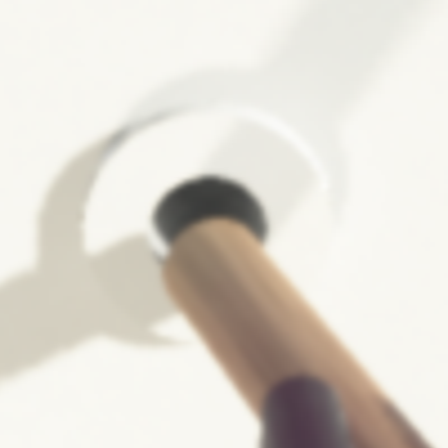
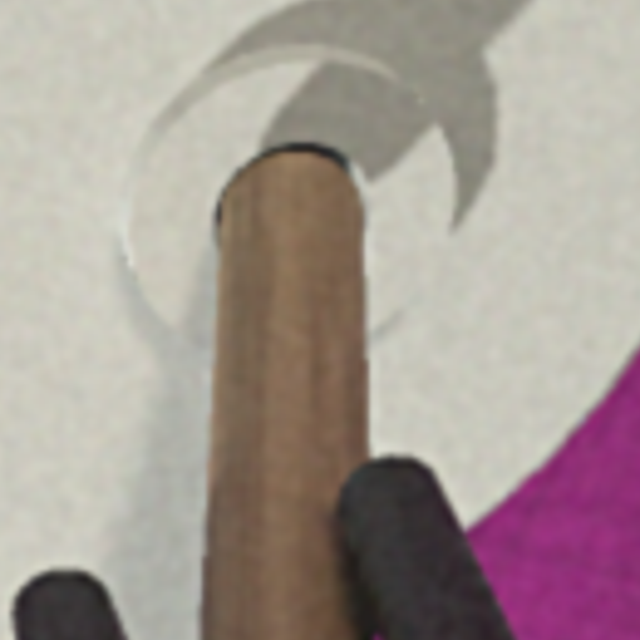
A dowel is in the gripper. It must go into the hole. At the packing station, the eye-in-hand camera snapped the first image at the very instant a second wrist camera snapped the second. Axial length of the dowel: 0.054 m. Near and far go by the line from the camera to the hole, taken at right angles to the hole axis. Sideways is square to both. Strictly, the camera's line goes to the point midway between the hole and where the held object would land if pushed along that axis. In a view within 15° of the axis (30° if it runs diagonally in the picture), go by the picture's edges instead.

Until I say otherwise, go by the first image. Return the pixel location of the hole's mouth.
(207,231)
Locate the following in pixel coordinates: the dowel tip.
(207,262)
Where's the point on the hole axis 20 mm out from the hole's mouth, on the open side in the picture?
(220,355)
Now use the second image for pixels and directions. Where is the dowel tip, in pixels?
(291,203)
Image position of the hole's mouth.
(292,216)
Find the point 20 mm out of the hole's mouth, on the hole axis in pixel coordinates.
(397,393)
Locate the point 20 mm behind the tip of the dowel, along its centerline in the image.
(289,420)
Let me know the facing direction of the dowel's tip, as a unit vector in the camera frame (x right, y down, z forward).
[0.18, -0.61, 0.77]
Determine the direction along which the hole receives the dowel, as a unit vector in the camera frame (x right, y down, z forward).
[-0.06, -0.53, 0.85]
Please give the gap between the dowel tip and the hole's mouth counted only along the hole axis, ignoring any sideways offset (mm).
1.7
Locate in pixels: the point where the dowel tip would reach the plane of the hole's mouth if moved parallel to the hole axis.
(283,189)
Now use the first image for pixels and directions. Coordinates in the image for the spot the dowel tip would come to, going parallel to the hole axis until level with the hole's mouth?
(206,252)
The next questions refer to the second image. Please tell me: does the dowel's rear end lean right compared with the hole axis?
no
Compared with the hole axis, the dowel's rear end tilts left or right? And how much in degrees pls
15° left
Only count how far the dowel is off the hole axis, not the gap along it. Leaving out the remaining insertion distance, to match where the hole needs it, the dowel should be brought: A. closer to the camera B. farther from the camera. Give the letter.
B
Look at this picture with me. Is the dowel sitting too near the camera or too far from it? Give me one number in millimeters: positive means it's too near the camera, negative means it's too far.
+1.7 mm
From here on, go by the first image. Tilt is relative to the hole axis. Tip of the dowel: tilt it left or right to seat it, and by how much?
Right by 15°
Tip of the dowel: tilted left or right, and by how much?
Left by 15°
